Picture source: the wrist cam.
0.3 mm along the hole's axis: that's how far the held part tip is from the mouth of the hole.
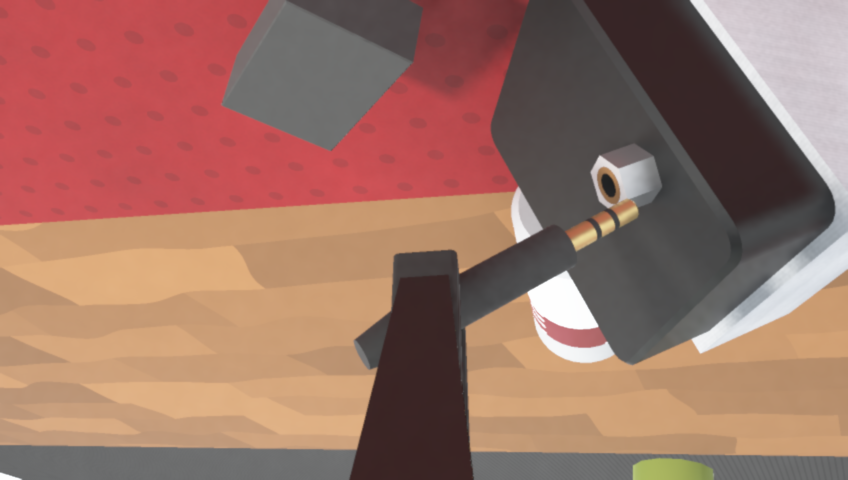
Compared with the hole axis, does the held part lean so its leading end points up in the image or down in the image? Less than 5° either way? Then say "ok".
up
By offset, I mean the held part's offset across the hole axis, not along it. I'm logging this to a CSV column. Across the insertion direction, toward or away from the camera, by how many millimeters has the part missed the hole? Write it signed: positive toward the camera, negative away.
5.3
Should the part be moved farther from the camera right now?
Yes
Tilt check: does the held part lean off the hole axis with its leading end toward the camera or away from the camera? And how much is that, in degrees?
away, 1.1°
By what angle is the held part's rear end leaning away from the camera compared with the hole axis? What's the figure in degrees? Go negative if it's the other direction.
-1.1
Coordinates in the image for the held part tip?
x=633, y=207
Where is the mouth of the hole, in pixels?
x=608, y=185
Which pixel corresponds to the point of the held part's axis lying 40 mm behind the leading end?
x=416, y=325
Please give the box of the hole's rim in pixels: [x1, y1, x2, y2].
[601, 173, 616, 197]
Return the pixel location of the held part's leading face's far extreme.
x=629, y=208
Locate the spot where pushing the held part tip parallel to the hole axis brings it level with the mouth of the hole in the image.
x=634, y=206
